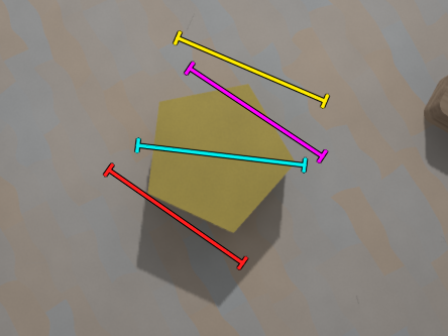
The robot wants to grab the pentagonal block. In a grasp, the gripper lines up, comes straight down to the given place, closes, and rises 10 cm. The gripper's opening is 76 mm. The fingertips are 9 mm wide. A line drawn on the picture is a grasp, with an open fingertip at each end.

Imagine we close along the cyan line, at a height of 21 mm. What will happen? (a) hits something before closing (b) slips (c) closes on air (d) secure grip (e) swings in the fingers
d
